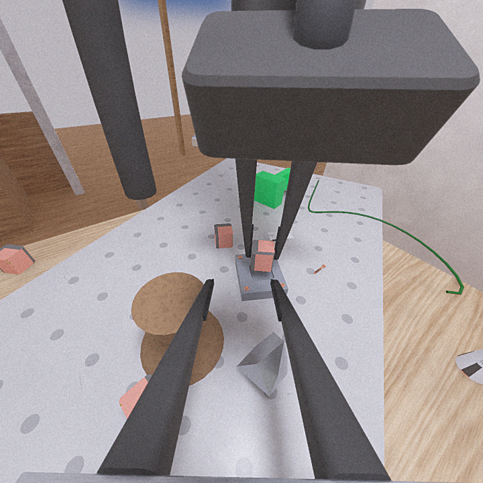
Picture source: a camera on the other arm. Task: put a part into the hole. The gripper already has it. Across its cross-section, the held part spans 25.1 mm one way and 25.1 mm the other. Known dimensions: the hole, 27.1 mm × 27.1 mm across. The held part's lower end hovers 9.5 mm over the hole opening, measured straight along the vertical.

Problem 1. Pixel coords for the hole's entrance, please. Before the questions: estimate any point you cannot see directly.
[261, 271]
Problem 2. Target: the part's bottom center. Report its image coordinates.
[261, 263]
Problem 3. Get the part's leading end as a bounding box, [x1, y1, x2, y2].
[250, 255, 272, 272]
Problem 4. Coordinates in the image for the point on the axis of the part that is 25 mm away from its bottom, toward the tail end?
[263, 247]
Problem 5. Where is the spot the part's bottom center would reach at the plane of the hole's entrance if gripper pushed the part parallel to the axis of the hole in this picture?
[260, 269]
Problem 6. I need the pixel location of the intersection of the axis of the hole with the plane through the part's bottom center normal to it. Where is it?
[262, 266]
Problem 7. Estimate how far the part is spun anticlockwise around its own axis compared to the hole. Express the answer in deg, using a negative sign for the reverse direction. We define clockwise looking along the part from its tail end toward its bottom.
-14
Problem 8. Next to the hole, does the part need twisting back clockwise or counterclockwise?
counterclockwise
